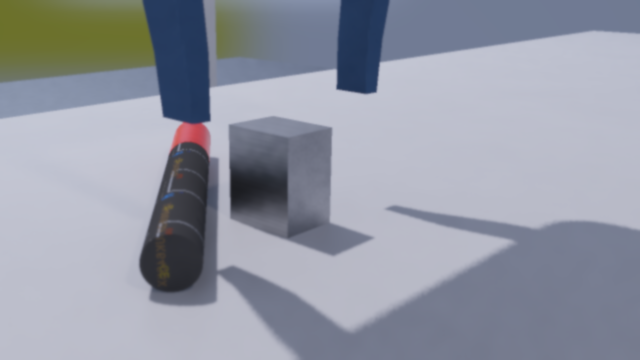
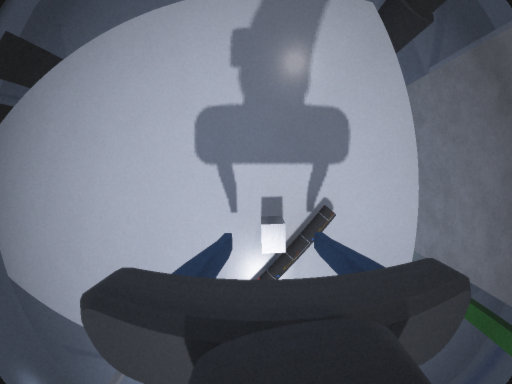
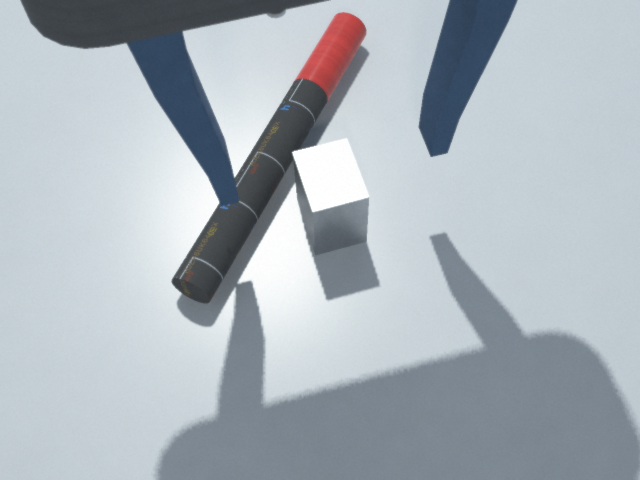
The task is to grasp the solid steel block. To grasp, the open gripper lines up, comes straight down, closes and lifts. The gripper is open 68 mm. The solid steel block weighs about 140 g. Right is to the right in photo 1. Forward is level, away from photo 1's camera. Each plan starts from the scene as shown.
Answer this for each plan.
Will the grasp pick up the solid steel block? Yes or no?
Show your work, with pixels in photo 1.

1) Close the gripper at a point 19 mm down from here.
Open fingertips: [197, 182] and [348, 144]
Their height above the table: 20 mm
Way in: clear.
The fingers overlap it by 12 mm from their tips.
Width at the pads: 20 mm
Once gripped, the pads press on it head-on.
Weight: about 140 g
Center of mass: [280, 174], 0 mm horizontally from the middle of where it's gripped
The pads can hold that.
Answer: Yes

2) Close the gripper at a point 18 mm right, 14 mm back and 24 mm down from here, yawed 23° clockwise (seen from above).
Open fingertips: [231, 202] and [431, 179]
Their height above the table: 15 mm
Way in: clear.
The fingers overlap it by 17 mm from their tips.
They only catch its edge, so the first finger pushes it aside.
Answer: No

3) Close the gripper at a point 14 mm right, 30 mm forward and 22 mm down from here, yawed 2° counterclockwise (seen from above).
Open fingertips: [259, 166] and [379, 134]
Their height above the table: 17 mm
Way in: a finger hits the solid steel block at [273, 126].
Answer: No

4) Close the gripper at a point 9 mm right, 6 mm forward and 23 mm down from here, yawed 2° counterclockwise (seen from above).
Open fingertips: [233, 192] and [369, 152]
Their height above the table: 16 mm
Way in: clear.
The fingers overlap it by 16 mm from their tips.
Width at the pads: 20 mm
Once gripped, the pads press on it head-on.
Weight: about 140 g
Center of mass: [280, 174], 3 mm horizontally from the middle of where it's gripped
The pads can hold that.
Answer: Yes

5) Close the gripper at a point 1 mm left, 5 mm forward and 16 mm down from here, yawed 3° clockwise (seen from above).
Open fingertips: [194, 167] and [348, 135]
Their height above the table: 23 mm
Way in: clear.
The fingers overlap it by 9 mm from their tips.
Width at the pads: 20 mm
Once gripped, the pads press on it head-on.
Weight: about 140 g
Center of mass: [280, 174], 4 mm horizontally from the middle of where it's gripped
The pads can hold that.
Answer: Yes

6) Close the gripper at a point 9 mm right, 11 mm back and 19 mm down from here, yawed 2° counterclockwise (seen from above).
Open fingertips: [227, 196] and [373, 153]
Their height above the table: 20 mm
Way in: clear.
The fingers overlap it by 12 mm from their tips.
Width at the pads: 20 mm
Once gripped, the pads press on it head-on.
Weight: about 140 g
Center of mass: [280, 174], 12 mm horizontally from the middle of where it's gripped
The pads can hold that.
Answer: Yes

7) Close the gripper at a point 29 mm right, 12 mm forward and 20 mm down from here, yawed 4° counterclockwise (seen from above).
Open fingertips: [304, 178] and [419, 141]
Their height above the table: 19 mm
Way in: a finger hits the solid steel block at [288, 135].
Answer: No
